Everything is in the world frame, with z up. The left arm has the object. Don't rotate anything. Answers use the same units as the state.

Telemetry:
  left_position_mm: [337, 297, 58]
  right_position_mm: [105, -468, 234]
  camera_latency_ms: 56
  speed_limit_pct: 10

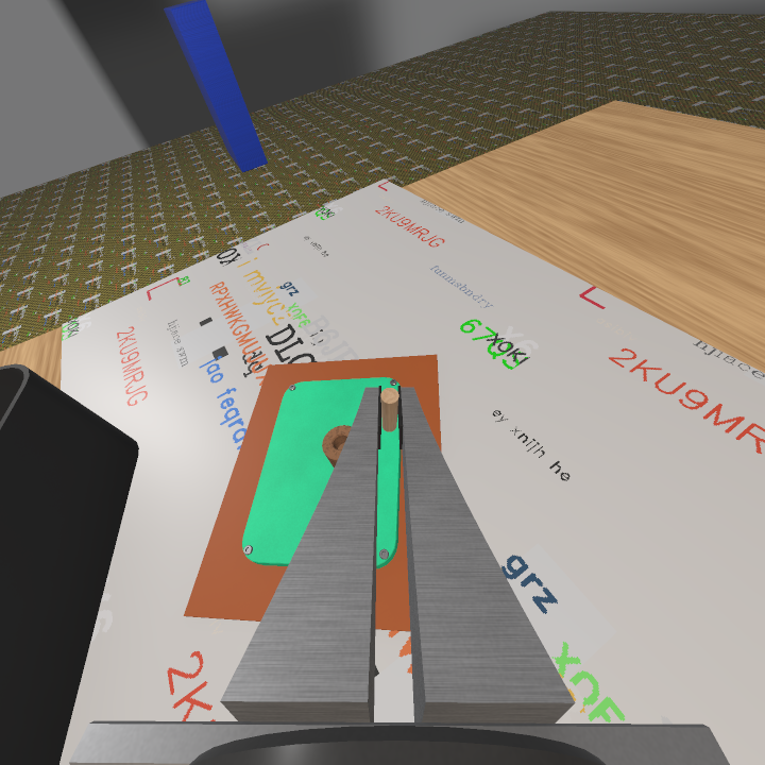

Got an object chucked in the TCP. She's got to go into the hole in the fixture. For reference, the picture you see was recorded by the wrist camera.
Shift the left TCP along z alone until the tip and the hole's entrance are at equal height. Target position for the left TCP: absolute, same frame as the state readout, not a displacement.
[337, 297, 55]

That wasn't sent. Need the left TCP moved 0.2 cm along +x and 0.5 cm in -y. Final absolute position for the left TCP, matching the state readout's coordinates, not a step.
[339, 292, 58]
